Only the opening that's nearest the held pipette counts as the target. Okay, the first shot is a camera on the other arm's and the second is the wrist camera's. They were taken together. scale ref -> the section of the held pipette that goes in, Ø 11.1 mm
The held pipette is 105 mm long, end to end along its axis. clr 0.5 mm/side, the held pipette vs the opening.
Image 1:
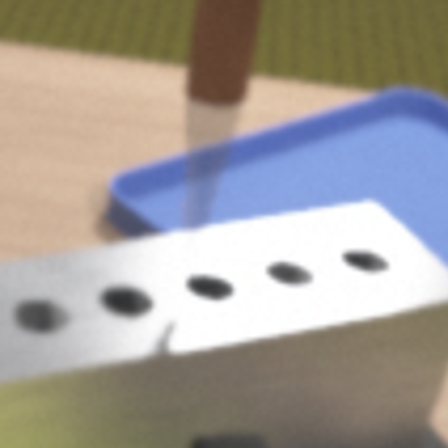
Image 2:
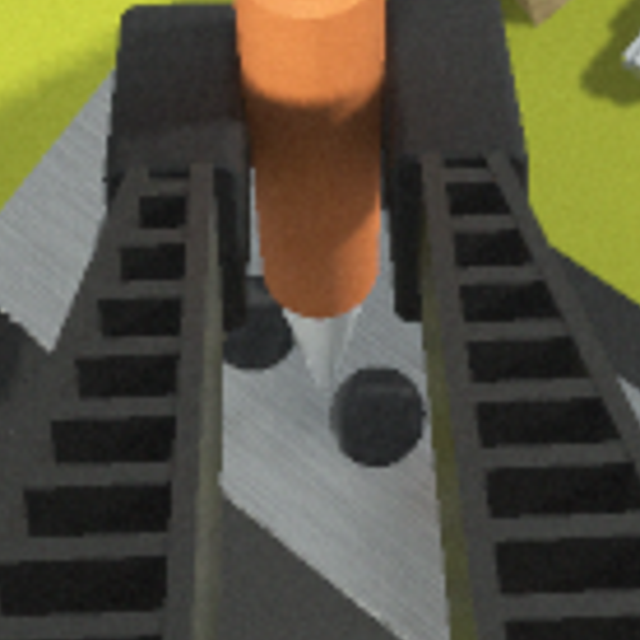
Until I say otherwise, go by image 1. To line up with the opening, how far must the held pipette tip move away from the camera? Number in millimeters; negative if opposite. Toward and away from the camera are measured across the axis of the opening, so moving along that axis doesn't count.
+4.2
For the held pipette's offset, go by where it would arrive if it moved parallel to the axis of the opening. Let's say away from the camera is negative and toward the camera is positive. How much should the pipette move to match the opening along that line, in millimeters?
-4.2 mm
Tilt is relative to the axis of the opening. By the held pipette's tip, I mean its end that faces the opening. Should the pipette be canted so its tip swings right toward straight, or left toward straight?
Left
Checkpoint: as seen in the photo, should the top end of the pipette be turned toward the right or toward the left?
right
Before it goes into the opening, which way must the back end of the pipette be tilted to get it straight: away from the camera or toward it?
The back end must be tilted 10° toward the camera.
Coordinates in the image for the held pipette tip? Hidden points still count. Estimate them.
[188, 271]
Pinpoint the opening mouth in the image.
[210, 287]
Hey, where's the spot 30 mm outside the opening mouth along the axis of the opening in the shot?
[233, 165]
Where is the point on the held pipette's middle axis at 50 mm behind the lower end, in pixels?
[224, 37]
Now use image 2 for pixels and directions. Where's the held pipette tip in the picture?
[324, 379]
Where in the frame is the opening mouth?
[377, 416]
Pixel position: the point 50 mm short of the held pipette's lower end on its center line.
[318, 218]
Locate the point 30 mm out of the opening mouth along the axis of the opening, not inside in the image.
[337, 356]
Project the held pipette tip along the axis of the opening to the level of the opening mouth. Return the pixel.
[332, 390]
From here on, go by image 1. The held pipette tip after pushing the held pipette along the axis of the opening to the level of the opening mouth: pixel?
[185, 293]
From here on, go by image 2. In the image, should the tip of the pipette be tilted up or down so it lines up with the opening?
up
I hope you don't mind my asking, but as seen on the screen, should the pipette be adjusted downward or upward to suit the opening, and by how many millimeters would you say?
Downward, 3.3 mm
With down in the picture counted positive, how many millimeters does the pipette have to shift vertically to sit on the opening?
3.3 mm
